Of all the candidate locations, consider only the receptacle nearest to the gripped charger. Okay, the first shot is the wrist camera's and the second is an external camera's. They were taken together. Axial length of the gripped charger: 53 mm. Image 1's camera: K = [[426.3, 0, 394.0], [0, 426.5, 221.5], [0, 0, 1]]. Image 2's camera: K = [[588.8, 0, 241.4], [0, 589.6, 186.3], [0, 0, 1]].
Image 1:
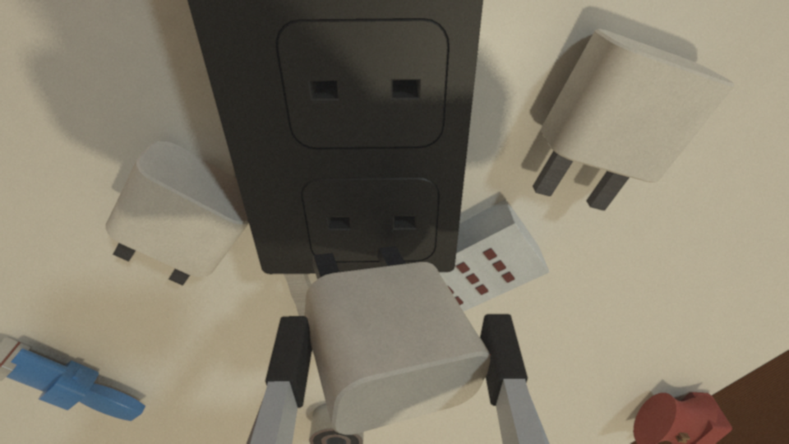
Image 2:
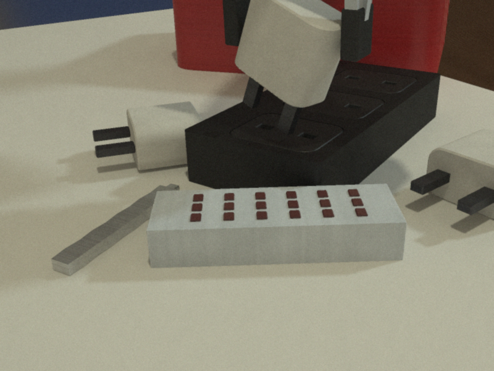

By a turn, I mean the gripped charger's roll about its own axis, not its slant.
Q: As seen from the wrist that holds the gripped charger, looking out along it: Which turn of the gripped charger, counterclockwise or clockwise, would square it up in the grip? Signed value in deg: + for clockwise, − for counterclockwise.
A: -10
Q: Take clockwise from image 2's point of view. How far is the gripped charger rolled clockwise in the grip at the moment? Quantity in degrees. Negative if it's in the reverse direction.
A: 10
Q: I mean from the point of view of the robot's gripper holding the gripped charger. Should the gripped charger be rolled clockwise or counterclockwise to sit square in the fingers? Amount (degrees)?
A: counterclockwise, 10°
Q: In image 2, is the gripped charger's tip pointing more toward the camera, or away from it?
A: away
